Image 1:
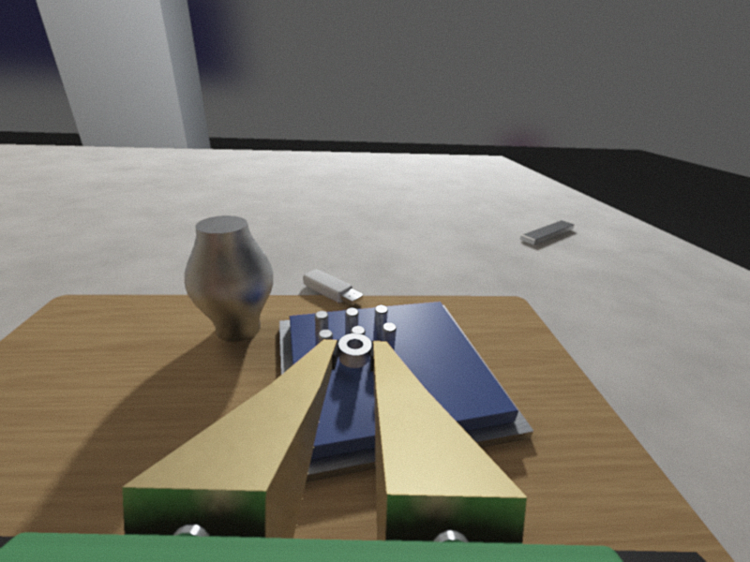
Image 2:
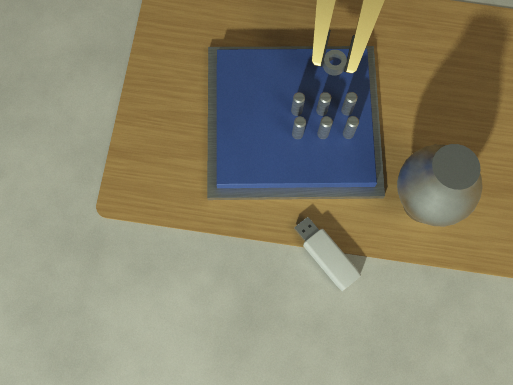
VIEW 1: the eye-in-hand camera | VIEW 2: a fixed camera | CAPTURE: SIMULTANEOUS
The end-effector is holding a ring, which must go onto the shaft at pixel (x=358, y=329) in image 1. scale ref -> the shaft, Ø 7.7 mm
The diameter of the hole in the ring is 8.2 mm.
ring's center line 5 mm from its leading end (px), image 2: (334, 62)
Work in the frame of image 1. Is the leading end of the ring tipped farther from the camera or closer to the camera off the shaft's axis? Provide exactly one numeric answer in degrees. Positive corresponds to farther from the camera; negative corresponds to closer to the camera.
0
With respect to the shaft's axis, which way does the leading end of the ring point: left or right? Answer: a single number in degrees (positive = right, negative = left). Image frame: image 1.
-1
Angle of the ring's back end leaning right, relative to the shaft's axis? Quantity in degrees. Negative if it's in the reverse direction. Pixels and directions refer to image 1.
1
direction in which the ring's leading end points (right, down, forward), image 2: [0.00, 0.29, 0.96]
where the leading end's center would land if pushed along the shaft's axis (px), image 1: (354, 359)
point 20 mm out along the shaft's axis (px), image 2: (329, 83)
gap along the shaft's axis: 1.2 mm
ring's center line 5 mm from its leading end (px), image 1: (354, 349)
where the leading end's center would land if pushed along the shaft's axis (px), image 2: (333, 66)
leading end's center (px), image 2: (333, 65)
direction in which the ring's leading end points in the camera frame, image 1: [-0.07, 0.87, 0.49]
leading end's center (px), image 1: (354, 357)
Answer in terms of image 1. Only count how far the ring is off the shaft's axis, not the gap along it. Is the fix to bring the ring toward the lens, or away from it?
Away from the lens, 22.7 mm.
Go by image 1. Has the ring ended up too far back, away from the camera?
No
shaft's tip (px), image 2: (325, 96)
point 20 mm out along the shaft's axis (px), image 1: (359, 297)
